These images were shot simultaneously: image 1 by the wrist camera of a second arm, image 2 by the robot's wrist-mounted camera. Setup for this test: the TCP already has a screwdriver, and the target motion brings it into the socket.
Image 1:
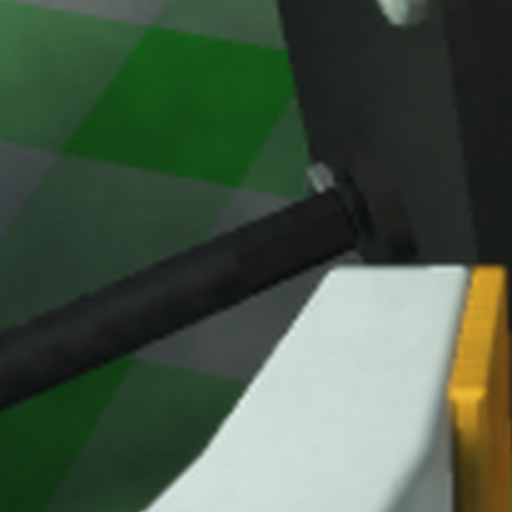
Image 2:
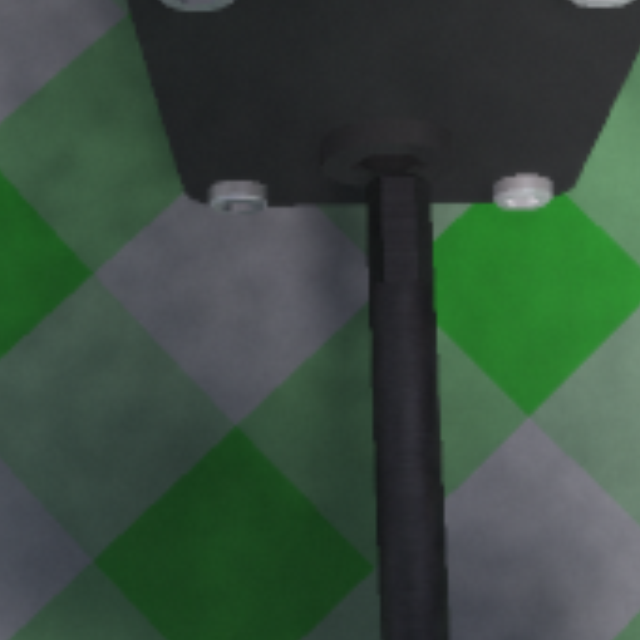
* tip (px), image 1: [346, 216]
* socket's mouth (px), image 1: [358, 206]
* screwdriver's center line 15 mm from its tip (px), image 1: [177, 292]
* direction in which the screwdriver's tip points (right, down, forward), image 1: [0.86, -0.37, 0.36]
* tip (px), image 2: [397, 180]
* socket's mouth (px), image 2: [389, 166]
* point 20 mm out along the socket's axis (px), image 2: [396, 383]
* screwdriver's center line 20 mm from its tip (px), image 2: [405, 399]
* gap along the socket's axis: 1 mm
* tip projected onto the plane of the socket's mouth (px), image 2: [397, 165]
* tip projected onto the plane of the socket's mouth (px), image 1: [362, 209]
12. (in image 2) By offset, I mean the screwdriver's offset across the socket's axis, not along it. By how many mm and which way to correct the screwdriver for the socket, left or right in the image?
1 mm left
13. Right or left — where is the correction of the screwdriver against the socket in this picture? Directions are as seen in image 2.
Left
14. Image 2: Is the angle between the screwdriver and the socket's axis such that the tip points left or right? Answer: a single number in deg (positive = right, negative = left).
0
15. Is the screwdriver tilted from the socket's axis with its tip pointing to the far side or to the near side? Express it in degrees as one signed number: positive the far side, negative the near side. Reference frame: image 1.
0
